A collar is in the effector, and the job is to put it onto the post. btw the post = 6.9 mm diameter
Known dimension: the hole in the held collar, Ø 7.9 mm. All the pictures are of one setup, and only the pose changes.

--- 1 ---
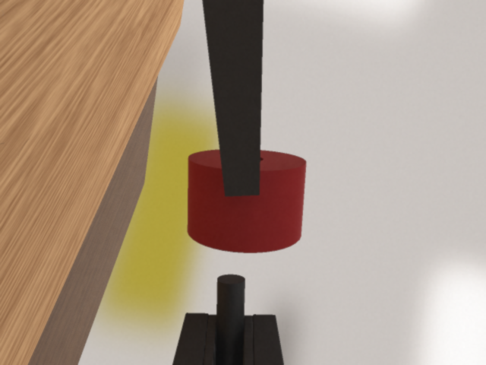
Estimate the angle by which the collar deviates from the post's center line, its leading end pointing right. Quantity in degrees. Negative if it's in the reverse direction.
-1
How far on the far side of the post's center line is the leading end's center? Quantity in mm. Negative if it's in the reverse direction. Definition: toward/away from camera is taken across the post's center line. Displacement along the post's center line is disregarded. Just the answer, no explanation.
3.3
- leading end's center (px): [244, 232]
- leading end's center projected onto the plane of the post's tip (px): [243, 274]
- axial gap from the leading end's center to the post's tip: 11.0 mm

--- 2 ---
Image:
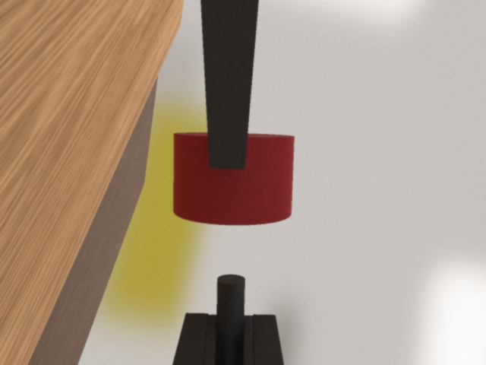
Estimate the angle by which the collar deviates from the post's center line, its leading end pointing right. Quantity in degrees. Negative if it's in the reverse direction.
0
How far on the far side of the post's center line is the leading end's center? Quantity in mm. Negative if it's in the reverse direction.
0.0
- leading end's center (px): [232, 212]
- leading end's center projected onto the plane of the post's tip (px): [231, 278]
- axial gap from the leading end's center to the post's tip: 16.6 mm
